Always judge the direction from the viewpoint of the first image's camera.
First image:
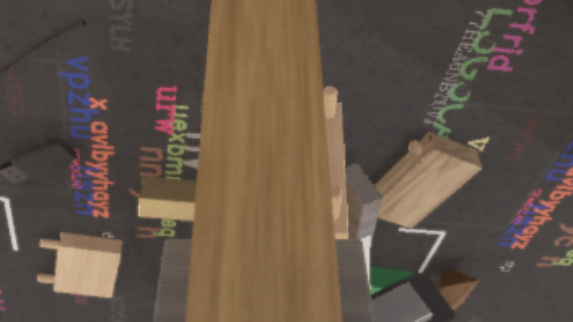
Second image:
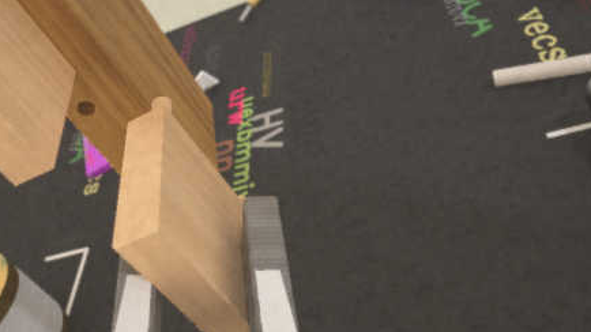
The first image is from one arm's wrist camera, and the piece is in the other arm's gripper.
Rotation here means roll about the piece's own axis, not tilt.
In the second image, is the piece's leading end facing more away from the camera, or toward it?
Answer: away

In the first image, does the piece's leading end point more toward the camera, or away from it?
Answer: toward

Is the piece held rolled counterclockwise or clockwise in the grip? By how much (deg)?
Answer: 30° clockwise
